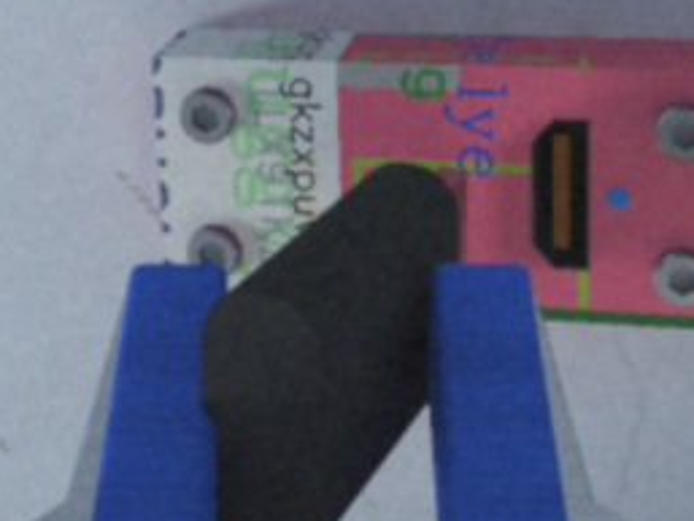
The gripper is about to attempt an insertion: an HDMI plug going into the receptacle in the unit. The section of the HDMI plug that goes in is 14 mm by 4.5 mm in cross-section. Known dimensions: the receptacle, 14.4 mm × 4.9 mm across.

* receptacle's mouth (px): (560, 194)
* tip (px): (443, 237)
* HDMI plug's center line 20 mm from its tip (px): (360, 326)
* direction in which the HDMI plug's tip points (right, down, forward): [0.40, -0.18, 0.90]
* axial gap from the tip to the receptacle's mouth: 4.2 mm
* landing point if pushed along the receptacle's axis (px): (449, 220)
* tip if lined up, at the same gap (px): (558, 211)
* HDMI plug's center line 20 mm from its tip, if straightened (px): (412, 337)
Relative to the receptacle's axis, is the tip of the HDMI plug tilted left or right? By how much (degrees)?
12° right
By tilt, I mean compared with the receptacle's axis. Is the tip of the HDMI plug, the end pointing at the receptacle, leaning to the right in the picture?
Yes
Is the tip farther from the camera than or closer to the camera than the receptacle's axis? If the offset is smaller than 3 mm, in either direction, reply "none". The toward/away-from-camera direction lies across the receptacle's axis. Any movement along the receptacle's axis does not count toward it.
farther
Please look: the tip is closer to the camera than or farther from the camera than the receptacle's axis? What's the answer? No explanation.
farther
